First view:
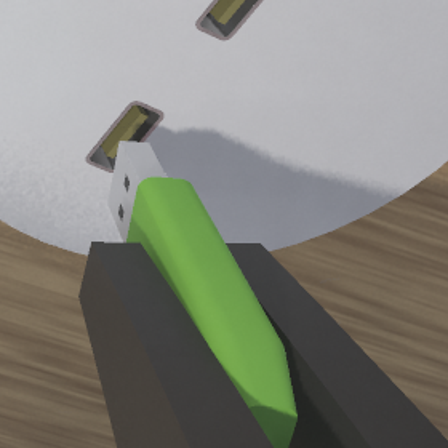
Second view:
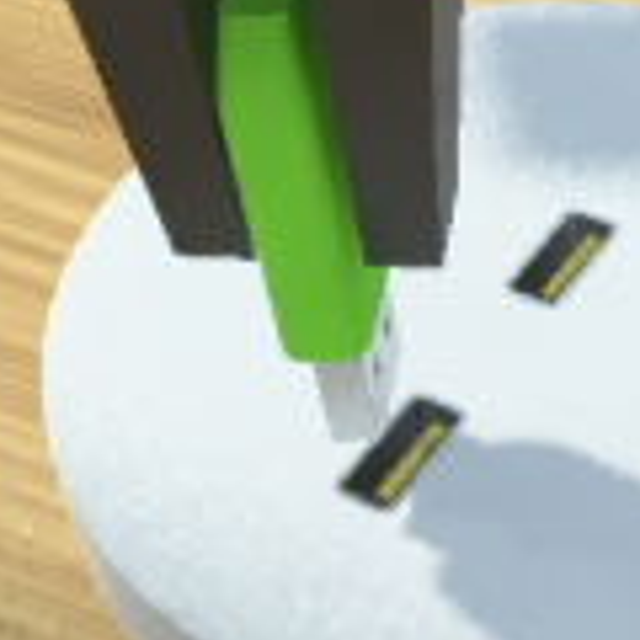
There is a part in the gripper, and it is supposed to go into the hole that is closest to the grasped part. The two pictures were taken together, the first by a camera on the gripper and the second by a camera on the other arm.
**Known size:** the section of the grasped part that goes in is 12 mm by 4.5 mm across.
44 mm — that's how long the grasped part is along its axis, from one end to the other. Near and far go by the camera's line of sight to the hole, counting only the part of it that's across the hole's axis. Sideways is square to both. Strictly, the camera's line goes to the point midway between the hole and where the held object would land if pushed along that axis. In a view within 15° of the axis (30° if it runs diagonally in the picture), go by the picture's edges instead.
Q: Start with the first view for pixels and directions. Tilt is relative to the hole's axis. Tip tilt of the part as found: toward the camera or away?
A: As found, the tip is tilted 5.5° away from the camera.
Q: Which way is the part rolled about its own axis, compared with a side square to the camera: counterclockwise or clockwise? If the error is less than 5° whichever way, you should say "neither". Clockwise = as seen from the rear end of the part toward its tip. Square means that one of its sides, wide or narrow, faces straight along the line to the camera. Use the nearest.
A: clockwise
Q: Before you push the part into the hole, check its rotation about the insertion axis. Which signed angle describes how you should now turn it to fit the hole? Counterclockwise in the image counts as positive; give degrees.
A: -25.1°
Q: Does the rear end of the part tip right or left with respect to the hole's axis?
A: left
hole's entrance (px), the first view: (124, 137)
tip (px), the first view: (127, 173)
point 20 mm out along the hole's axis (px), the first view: (177, 234)
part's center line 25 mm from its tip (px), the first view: (189, 305)
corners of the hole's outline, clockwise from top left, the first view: (134, 103), (161, 115), (114, 170), (88, 159)
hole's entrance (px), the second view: (402, 451)
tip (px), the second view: (368, 394)
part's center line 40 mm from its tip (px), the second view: (278, 10)
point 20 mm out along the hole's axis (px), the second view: (380, 294)
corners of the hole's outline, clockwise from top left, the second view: (416, 395), (464, 415), (387, 510), (338, 488)
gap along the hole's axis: 7.8 mm
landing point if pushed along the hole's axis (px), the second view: (376, 453)
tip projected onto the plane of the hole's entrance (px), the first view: (109, 139)
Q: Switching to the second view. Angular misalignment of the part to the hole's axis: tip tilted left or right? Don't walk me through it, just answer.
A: right
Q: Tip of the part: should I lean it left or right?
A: Left.
